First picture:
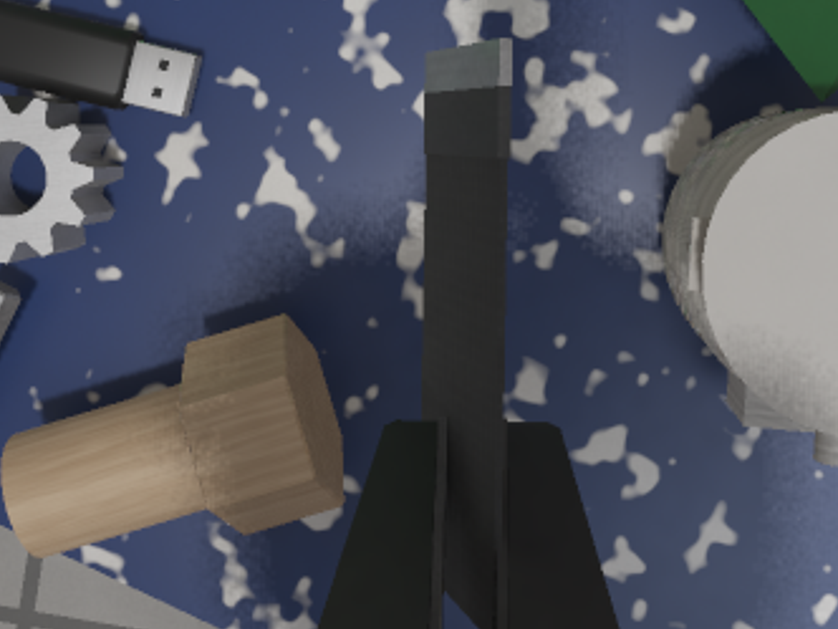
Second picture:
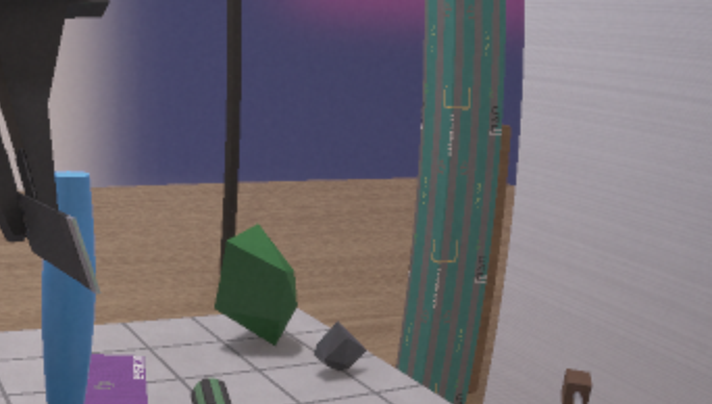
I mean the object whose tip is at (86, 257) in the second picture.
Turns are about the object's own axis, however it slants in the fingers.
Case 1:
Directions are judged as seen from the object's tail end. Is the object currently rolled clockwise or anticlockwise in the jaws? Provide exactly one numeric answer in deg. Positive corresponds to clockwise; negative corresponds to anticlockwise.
18

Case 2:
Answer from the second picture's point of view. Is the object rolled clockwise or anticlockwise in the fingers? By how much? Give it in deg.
18° anticlockwise
